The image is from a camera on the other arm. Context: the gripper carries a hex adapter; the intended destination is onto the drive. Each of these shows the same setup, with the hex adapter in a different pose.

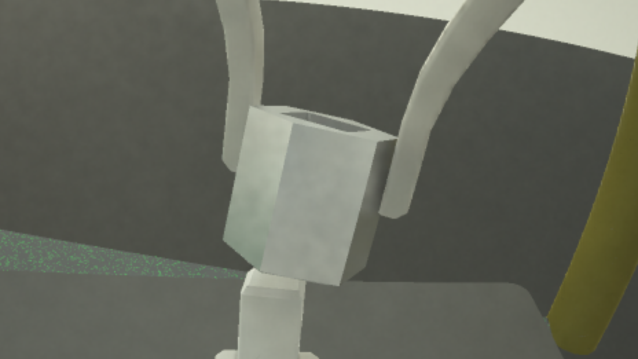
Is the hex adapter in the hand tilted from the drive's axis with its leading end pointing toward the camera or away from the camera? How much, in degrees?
0 degrees
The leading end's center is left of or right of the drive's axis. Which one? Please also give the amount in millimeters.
3.5 mm right
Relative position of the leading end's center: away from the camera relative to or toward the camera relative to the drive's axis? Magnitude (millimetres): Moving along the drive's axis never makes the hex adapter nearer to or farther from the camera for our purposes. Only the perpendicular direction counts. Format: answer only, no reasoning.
9.6 mm toward
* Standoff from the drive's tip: 8.9 mm

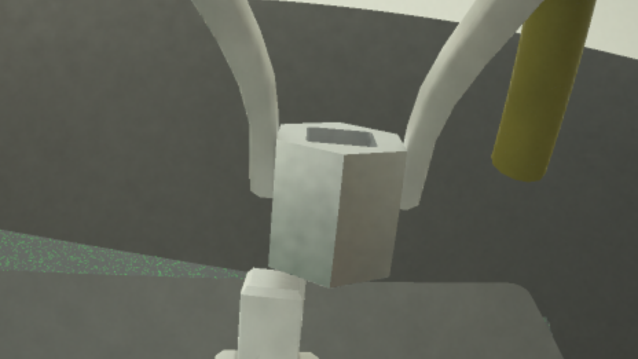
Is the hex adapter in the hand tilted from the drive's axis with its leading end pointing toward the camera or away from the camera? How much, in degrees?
4 degrees away
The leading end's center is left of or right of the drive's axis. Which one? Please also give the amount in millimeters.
10.5 mm right
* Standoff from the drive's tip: 5.1 mm

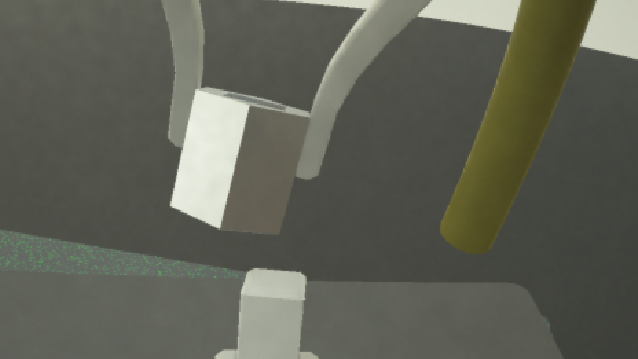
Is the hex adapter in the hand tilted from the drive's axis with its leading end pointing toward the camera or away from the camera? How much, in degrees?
1 degree toward
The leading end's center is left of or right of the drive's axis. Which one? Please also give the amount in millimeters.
10.7 mm left
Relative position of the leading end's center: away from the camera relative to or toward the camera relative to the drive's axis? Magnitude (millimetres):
12.3 mm away
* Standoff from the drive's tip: 9.8 mm

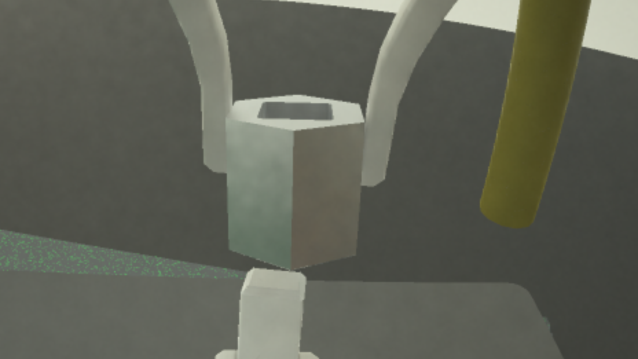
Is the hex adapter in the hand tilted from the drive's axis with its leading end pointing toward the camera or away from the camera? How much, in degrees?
8 degrees away
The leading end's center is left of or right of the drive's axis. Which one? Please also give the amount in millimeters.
3.0 mm right
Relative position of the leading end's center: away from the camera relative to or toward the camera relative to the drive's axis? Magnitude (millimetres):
2.8 mm toward
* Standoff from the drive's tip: 10.1 mm

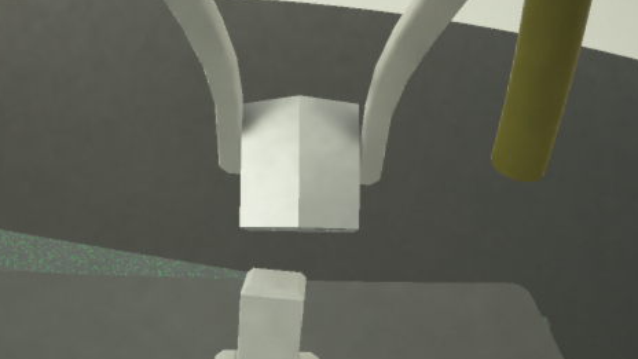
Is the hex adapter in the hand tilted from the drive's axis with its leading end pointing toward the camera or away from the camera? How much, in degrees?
19 degrees toward
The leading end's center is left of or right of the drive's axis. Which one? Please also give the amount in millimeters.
4.3 mm right
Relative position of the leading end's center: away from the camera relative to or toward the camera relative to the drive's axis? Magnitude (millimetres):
5.4 mm away
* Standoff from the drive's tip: 9.1 mm

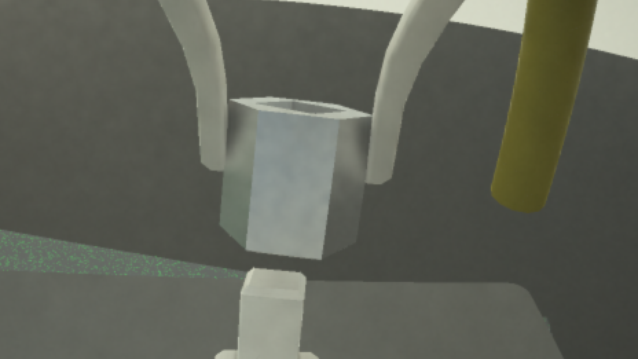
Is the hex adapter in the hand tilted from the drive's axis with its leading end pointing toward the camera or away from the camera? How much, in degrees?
1 degree away
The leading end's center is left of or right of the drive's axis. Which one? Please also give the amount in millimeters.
1.8 mm right
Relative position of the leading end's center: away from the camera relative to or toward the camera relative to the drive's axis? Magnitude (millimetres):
1.7 mm toward
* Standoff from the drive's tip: 10.2 mm

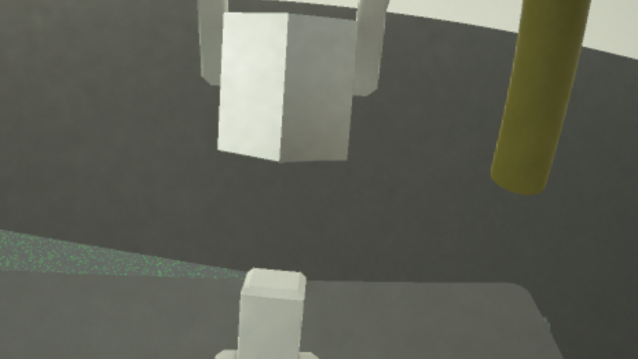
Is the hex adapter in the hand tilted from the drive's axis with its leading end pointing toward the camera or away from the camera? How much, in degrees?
0 degrees
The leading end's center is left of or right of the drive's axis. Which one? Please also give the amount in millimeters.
0.0 mm
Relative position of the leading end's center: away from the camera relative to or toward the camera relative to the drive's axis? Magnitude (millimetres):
0.0 mm
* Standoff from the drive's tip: 26.8 mm

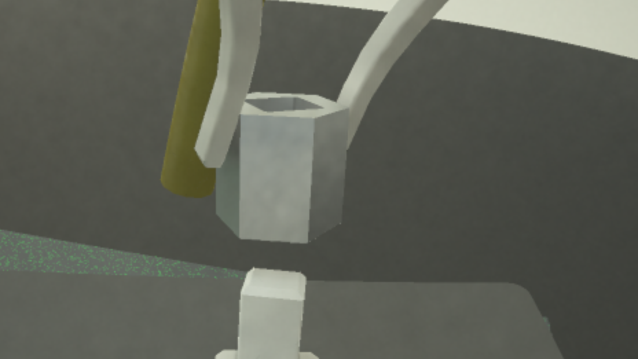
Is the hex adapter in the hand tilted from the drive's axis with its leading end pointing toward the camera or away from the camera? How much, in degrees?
6 degrees away
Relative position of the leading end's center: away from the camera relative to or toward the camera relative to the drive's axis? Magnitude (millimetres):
10.1 mm away
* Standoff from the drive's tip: 9.8 mm
